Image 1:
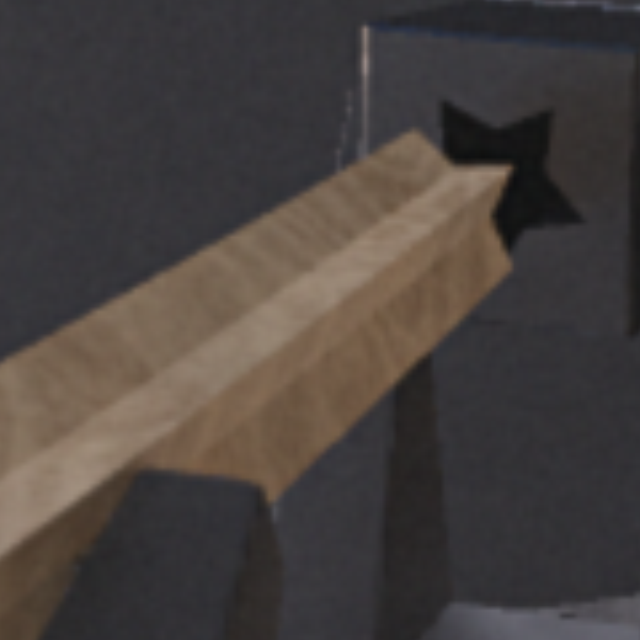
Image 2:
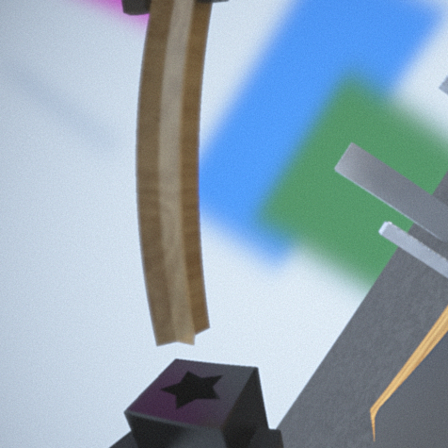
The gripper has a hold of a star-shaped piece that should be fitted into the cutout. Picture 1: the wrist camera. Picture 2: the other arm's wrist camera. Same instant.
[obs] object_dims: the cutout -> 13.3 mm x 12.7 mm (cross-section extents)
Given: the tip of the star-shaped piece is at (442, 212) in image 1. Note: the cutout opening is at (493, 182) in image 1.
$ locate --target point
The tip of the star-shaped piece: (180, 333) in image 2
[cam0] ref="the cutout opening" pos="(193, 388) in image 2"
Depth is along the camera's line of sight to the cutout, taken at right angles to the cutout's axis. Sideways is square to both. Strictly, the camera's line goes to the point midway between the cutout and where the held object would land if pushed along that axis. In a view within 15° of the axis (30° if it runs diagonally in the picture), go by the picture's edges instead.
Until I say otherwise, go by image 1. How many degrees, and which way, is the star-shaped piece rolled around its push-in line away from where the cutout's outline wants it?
17.0° clockwise.
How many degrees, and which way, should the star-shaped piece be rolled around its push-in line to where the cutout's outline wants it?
17.0° counterclockwise.
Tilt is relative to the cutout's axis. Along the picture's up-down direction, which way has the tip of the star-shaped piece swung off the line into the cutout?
Upward
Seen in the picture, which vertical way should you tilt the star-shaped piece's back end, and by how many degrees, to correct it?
Up, 3.1°
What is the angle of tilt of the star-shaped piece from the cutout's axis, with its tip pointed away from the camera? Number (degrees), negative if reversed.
1.1
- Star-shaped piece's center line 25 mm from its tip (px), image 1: (308, 312)
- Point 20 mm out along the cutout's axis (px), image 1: (395, 235)
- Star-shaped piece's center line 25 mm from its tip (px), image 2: (164, 183)
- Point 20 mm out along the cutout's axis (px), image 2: (171, 283)
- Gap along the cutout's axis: 0.0112 m
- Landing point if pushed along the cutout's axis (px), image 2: (192, 388)
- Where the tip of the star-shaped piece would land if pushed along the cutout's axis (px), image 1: (493, 184)
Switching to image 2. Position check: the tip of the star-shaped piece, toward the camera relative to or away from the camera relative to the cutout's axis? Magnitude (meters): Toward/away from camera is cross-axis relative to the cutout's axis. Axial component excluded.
0.0001 m toward
